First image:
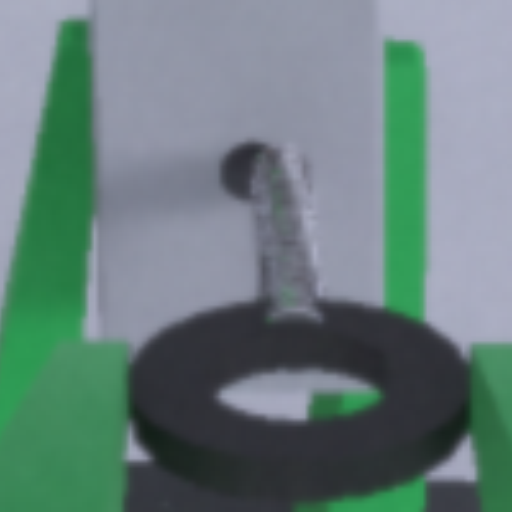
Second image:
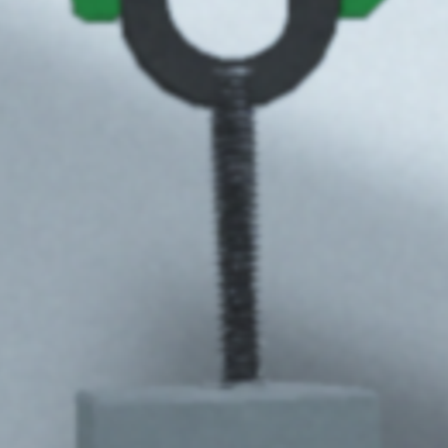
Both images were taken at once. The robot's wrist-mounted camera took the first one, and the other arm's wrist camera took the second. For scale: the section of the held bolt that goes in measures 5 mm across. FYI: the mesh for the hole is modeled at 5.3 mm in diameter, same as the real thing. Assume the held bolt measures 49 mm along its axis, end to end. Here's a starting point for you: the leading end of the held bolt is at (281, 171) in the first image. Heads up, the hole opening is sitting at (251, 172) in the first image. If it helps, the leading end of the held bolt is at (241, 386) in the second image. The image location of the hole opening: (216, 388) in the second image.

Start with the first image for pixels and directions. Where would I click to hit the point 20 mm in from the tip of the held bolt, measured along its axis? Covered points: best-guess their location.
(289, 275)
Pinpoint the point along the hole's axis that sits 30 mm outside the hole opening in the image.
(258, 338)
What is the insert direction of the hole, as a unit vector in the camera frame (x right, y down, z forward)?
[-0.01, -0.19, 0.98]
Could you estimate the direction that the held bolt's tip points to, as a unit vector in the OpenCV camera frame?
[-0.01, -0.19, 0.98]
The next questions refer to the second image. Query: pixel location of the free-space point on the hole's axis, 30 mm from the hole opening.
(206, 79)
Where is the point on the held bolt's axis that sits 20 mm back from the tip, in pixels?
(234, 179)
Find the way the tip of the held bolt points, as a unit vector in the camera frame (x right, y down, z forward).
[0.03, 1.00, -0.09]
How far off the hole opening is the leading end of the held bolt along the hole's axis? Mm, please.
0 mm
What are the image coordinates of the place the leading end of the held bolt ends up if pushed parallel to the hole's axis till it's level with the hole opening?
(241, 387)
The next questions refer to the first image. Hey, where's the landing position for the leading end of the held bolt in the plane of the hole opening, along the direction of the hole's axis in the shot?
(281, 170)
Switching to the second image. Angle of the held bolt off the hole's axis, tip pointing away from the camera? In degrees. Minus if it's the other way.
0
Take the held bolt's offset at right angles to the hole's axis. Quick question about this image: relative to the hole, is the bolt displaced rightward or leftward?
It's displaced rightward.
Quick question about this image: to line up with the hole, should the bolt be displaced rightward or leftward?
It should be displaced leftward.
